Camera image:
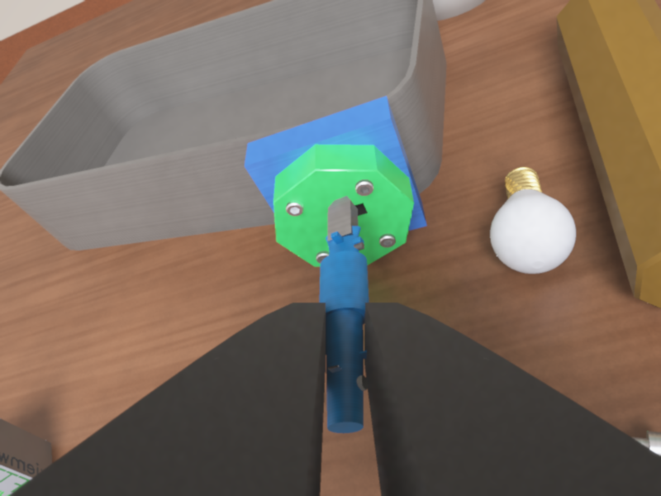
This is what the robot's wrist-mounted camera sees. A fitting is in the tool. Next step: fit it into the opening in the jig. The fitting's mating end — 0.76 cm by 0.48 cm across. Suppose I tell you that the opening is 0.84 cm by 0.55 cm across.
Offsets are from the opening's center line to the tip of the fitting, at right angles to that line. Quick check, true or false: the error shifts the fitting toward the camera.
True

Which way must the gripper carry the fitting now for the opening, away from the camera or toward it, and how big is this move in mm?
Away from the camera, 21 mm.

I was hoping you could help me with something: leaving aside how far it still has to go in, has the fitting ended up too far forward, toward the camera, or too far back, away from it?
forward

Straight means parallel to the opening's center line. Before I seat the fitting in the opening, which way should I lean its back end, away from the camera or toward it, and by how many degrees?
Toward the camera, by 4 degrees.

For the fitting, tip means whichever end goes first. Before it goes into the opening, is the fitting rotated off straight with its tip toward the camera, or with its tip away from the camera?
It's rotated with its tip toward the camera.

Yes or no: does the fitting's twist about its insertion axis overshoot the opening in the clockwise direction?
No

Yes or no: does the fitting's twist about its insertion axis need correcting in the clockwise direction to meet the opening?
Yes

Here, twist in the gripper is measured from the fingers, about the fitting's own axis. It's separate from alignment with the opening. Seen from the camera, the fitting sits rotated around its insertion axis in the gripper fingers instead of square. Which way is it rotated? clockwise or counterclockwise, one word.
counterclockwise

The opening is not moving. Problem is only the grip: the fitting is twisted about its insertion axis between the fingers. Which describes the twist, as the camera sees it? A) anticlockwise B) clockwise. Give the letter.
A

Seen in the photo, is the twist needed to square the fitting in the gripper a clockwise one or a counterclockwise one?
It's a clockwise twist.

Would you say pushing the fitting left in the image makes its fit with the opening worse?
Yes

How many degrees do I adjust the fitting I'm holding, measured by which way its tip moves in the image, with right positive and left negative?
-2°

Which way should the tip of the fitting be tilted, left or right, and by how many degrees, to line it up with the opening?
Left, 2 degrees
